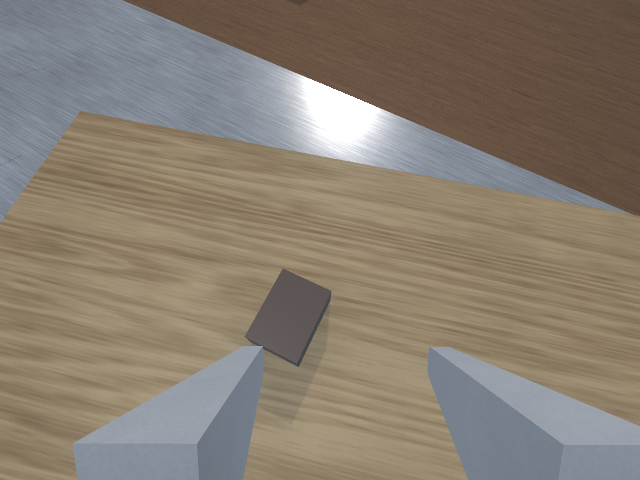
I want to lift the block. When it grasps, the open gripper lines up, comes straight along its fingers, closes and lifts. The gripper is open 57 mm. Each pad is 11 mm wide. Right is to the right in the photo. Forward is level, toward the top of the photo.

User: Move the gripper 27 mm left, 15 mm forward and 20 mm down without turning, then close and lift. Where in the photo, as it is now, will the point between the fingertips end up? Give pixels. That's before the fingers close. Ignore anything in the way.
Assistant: [276, 325]

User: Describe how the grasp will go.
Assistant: The fingers miss it, and close on air.
